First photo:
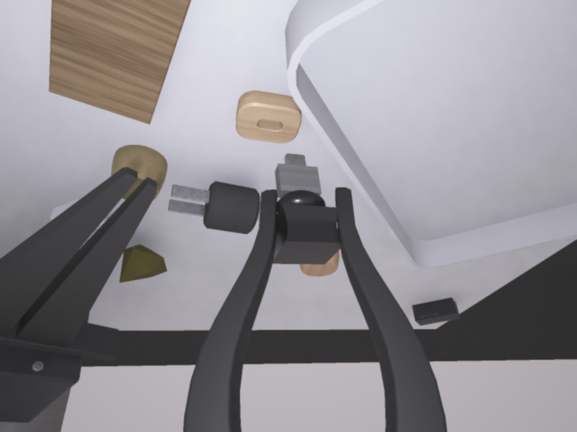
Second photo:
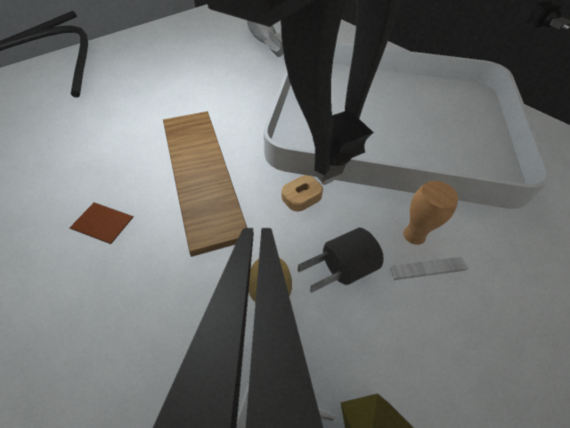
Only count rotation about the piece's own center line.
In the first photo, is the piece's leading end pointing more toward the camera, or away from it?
Away
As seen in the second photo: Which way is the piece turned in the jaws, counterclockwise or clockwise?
Clockwise
